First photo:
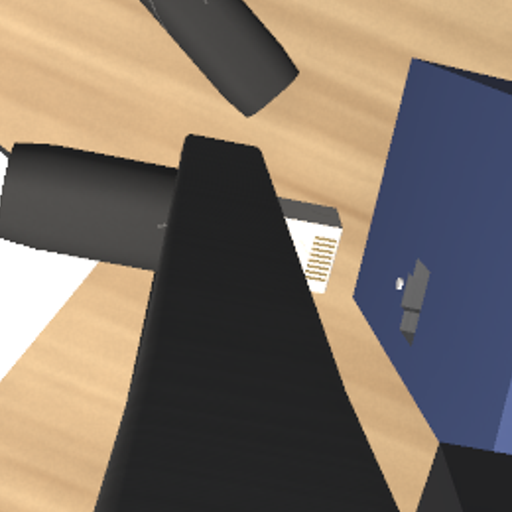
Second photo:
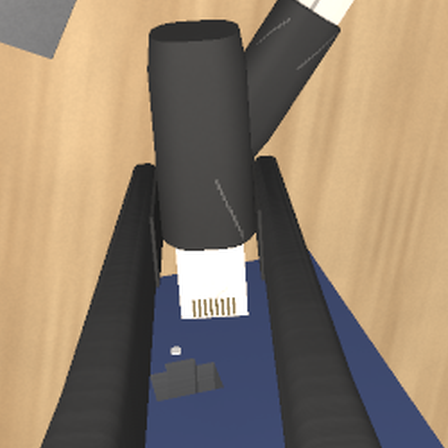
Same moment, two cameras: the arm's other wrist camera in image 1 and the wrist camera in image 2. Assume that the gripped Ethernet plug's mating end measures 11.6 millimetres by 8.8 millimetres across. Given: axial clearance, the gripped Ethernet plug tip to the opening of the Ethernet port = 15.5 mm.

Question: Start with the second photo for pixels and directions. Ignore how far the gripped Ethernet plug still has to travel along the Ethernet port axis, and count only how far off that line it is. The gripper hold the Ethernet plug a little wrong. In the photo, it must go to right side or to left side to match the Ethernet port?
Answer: Left side
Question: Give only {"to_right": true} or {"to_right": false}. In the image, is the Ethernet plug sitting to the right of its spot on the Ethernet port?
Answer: {"to_right": true}
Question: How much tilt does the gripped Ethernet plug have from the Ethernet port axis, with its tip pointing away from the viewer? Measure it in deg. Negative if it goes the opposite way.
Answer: 0.3
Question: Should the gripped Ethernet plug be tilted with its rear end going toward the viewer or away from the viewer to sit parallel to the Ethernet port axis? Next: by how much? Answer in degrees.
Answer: Away, 0.3°
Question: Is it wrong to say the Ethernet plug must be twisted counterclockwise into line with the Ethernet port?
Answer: No
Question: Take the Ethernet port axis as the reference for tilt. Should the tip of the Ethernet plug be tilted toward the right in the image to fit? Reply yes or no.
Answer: no
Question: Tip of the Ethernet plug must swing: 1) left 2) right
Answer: 1
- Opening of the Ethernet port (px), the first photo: x=414, y=301
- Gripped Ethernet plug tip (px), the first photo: x=331, y=250
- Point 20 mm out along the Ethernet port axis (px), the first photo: x=294, y=275
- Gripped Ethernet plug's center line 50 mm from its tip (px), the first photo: x=17, y=191
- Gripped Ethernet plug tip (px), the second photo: x=214, y=306
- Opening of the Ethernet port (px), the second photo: x=186, y=381
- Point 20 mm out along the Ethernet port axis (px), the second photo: x=181, y=285
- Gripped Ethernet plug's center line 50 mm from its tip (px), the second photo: x=195, y=41
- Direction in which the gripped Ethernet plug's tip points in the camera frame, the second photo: [0.06, 0.96, 0.28]
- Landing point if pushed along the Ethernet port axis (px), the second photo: x=217, y=380
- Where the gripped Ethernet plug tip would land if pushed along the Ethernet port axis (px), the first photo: x=425, y=271
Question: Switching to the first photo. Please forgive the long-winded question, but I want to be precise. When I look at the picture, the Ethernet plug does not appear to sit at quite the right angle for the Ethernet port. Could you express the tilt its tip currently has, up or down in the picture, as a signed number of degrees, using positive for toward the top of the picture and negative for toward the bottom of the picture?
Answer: +1.6°
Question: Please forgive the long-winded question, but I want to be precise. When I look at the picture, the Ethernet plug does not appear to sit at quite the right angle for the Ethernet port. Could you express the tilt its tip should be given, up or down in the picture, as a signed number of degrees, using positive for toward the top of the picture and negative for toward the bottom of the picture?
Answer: -1.6°
